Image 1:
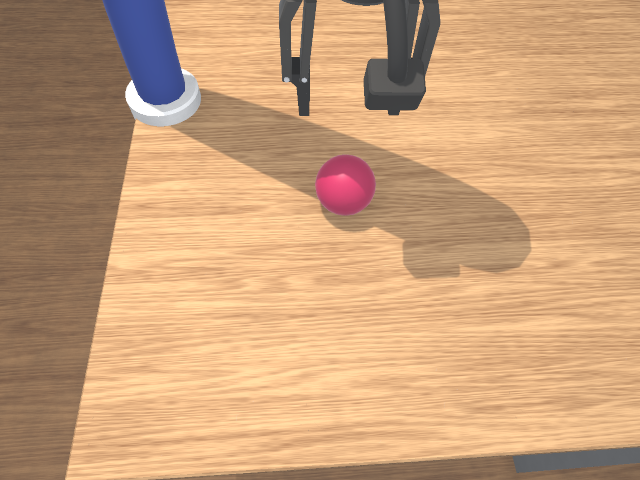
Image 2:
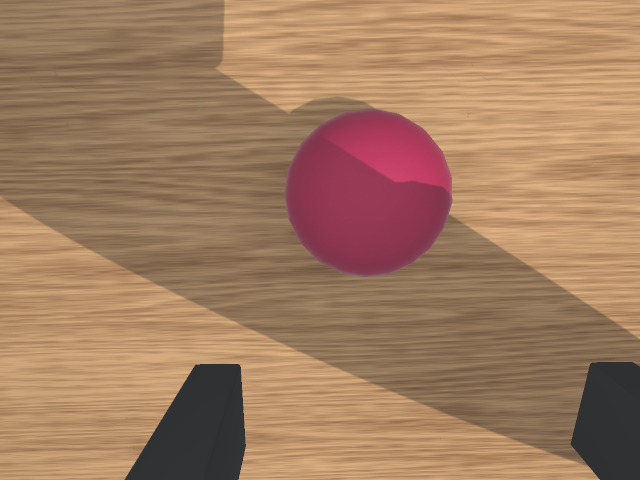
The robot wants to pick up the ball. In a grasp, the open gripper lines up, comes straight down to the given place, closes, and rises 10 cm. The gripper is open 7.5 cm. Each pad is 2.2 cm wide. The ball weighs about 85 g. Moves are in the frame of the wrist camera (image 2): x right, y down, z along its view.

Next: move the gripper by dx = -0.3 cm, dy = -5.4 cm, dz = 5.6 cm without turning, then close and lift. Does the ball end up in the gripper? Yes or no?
Yes
